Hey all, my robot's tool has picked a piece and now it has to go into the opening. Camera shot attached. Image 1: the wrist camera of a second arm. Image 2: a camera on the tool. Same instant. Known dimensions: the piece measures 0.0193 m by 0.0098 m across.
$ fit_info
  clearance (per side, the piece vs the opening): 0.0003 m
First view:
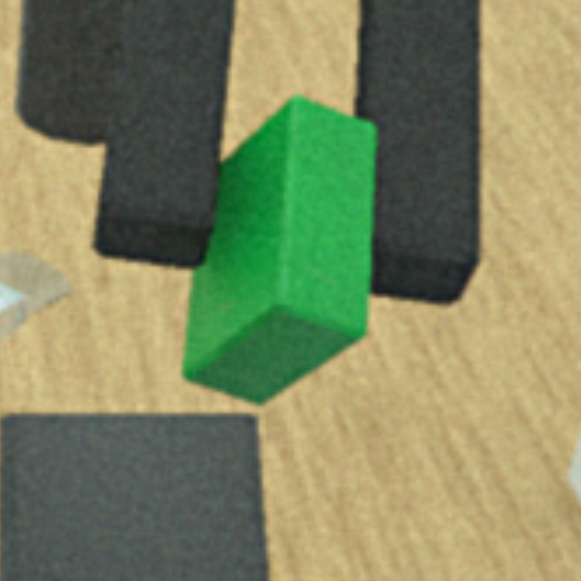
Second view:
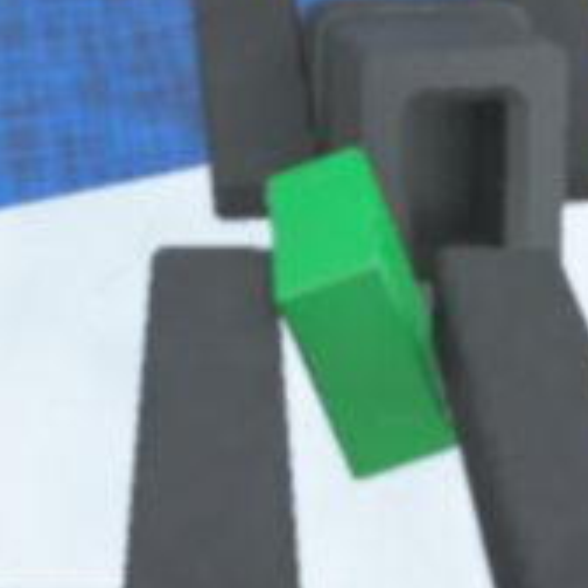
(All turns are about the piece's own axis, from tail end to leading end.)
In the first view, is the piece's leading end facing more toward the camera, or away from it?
Toward
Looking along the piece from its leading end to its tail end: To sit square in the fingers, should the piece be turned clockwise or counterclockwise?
Counterclockwise
